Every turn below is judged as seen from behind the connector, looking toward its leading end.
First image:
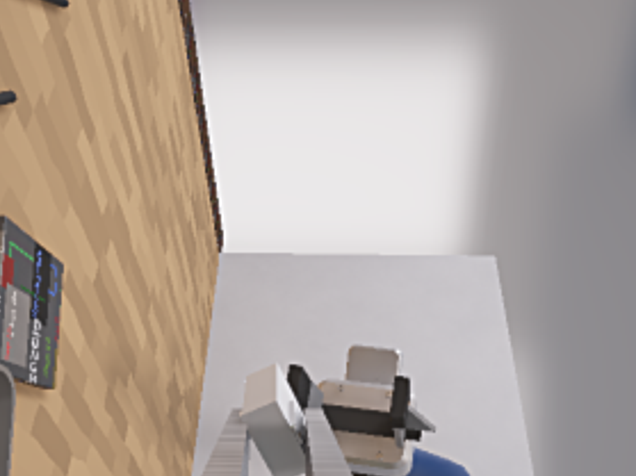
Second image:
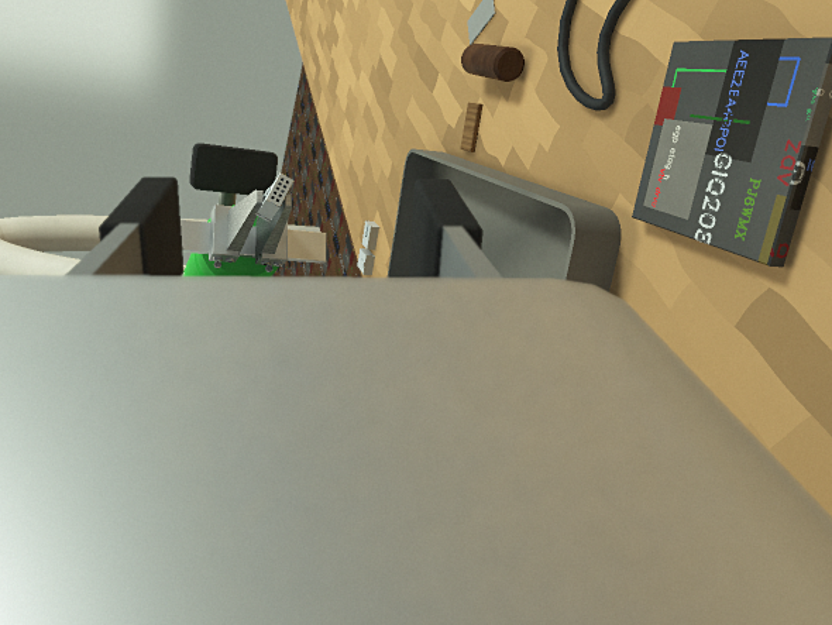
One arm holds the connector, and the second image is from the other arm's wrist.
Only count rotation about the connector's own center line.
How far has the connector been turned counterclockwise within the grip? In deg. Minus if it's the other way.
25

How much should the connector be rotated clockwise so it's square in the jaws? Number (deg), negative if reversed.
25

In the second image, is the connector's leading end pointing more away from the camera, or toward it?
Toward
